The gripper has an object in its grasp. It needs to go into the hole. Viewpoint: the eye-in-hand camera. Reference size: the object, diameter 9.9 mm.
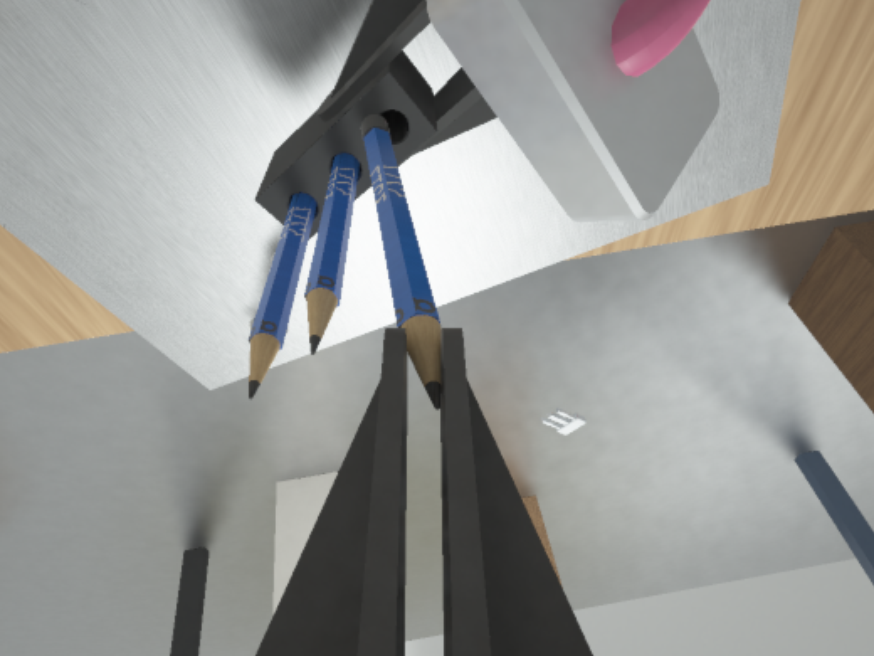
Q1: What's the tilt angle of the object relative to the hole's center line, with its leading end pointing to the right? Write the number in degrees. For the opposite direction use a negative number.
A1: -7
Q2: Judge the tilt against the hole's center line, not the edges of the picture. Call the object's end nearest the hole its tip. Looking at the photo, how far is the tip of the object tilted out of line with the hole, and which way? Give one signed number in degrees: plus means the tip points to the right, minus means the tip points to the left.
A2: -7°
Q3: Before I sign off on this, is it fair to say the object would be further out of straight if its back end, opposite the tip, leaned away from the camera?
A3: No
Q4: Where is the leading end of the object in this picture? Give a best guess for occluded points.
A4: (374, 127)
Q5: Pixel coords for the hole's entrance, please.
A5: (392, 126)
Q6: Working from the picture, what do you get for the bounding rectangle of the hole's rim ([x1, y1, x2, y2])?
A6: [376, 110, 408, 142]
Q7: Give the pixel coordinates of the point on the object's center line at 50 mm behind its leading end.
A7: (387, 186)
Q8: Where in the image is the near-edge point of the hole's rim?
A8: (394, 110)
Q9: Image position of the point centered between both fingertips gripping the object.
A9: (423, 340)
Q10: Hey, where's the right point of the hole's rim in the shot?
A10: (408, 128)
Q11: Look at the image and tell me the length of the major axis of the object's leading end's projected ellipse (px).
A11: 23 px
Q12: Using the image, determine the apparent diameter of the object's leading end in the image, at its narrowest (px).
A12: 22 px
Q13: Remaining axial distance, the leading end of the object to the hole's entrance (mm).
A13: 0.6 mm
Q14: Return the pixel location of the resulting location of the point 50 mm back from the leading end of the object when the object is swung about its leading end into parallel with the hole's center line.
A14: (367, 192)
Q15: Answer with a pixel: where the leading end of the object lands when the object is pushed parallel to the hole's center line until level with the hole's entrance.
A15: (374, 127)
